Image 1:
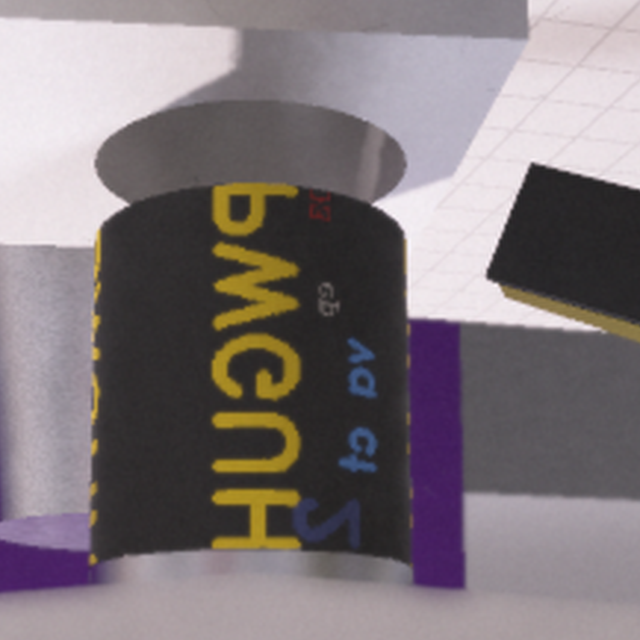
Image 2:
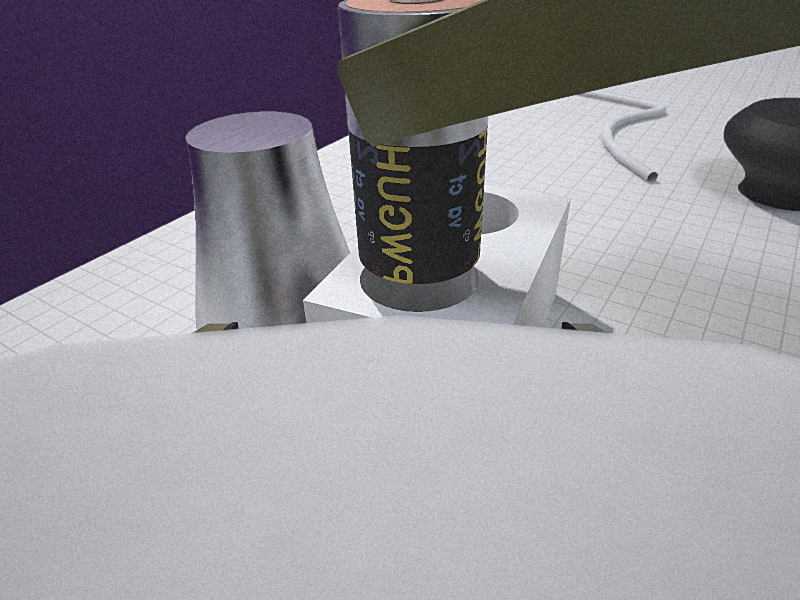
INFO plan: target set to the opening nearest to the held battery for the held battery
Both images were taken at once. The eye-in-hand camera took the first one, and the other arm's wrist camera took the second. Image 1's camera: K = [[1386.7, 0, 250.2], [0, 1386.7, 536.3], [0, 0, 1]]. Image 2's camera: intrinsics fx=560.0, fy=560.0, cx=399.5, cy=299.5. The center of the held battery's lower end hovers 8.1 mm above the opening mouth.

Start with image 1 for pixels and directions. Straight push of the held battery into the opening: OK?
Yes. It's lined up and straight, so slide it straight in.
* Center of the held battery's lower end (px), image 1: (250, 242)
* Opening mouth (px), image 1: (250, 170)
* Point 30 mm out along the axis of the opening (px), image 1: (250, 444)
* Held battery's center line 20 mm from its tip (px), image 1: (250, 426)
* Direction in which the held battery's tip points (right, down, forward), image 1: [0.00, -0.99, 0.15]
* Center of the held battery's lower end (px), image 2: (419, 251)
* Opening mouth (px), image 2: (419, 276)
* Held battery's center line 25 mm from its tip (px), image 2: (418, 164)
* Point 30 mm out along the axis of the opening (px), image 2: (417, 175)
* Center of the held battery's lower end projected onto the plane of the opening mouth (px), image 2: (419, 276)
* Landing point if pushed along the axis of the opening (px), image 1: (250, 170)
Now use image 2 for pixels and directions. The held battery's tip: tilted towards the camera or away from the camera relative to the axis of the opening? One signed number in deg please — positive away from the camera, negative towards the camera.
0
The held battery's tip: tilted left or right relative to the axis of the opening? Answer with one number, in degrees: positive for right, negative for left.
0
